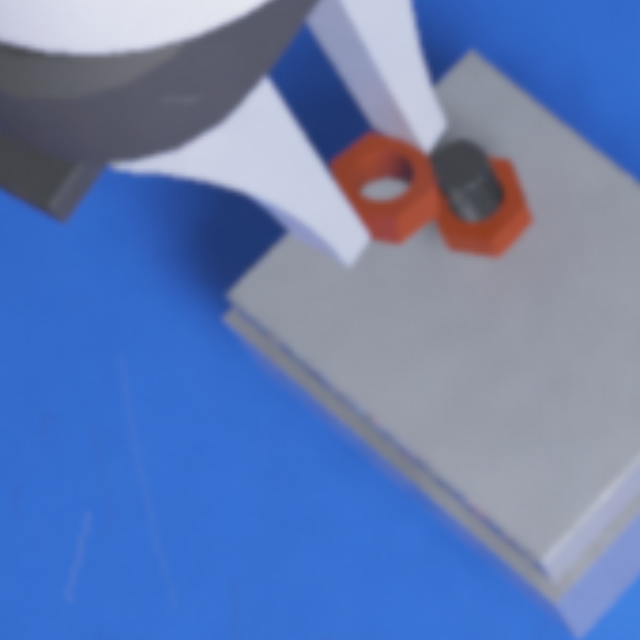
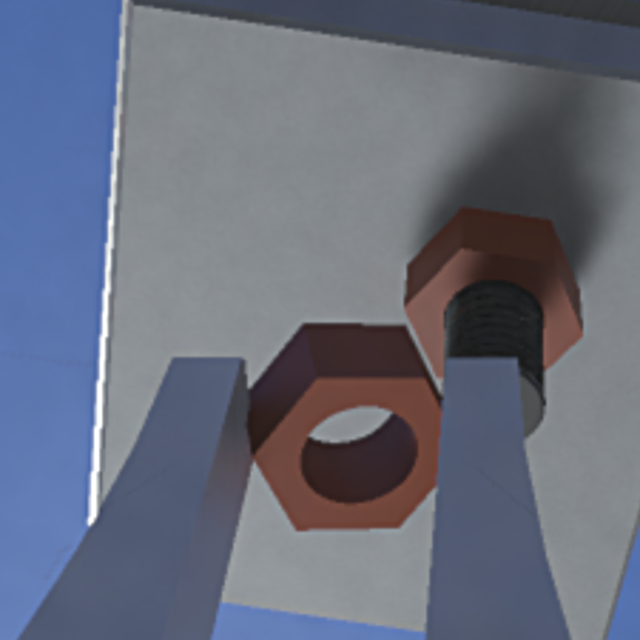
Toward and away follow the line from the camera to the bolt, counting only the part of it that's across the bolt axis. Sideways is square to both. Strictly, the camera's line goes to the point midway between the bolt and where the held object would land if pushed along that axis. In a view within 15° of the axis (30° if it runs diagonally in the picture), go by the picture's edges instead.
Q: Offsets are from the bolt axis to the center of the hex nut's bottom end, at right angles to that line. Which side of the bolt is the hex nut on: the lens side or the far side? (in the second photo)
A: the lens side
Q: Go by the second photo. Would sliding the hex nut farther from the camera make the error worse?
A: No
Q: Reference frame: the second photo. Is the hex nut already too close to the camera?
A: Yes
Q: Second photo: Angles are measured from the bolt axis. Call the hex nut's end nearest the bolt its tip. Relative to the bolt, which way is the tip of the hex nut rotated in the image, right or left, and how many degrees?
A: Left, 14 degrees
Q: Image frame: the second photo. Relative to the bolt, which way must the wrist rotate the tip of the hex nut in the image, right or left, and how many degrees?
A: Right, 14 degrees
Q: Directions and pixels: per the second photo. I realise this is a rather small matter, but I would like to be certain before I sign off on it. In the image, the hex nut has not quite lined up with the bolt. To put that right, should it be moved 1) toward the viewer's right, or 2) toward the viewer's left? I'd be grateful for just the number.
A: 1
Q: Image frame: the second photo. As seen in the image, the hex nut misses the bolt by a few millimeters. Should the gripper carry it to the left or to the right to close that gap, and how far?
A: To the right, 14 mm
